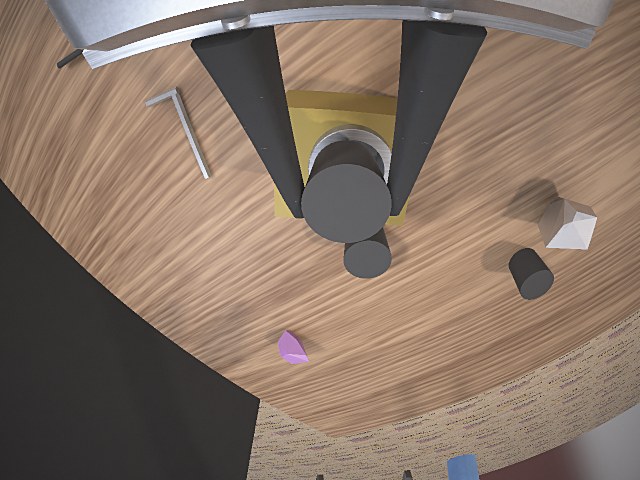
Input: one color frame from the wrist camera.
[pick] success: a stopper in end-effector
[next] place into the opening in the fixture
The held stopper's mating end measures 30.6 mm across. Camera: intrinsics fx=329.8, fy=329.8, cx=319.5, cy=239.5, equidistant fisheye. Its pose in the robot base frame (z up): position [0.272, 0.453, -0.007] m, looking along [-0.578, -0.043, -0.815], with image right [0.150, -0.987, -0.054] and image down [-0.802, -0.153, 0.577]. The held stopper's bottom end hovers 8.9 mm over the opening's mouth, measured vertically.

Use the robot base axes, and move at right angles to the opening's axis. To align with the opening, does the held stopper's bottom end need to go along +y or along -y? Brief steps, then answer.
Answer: Move right ≈ 2.9 mm, along [0.24, -0.97, 0.00]
Move farther from the camera ≈ 4.1 mm, along [-0.97, -0.24, 0.00]
y: 2.9 × -0.97 + 4.1 × -0.24 = -3.8 mm
Answer: -y
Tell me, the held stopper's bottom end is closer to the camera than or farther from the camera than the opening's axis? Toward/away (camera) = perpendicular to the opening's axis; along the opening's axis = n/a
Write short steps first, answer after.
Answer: Leading end at (345, 171), opening at (351, 171)
Gap along the axis ≈ 8.9 mm
Pushed straight in, it lands at (345, 163)
Its miss has a component of 8.1 px closer to the camera
Scale that way ≈ 1.96 px/mm
Offset = 8.1 / 1.96 = 4.1 mm
Answer: closer
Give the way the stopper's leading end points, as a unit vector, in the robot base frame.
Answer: [0.00, 0.00, -1.00]
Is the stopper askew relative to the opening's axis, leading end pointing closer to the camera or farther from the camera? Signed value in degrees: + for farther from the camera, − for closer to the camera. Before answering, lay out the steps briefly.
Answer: If it were straight, the stopper would be seen about 23° from end-on
It's seen about 23° from end-on
Its tail end leans 23 - 23 = 0°
Answer: 0
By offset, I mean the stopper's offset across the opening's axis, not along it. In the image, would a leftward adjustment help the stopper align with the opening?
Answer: No
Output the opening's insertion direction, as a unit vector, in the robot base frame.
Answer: [0.00, 0.00, -1.00]
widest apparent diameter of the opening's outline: 66 px
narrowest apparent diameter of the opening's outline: 60 px
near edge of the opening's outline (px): (349, 140)
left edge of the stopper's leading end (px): (313, 172)
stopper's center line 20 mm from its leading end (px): (346, 191)
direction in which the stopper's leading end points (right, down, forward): [0.05, -0.58, 0.82]
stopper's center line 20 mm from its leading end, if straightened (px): (346, 191)
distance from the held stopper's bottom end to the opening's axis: 5.1 mm
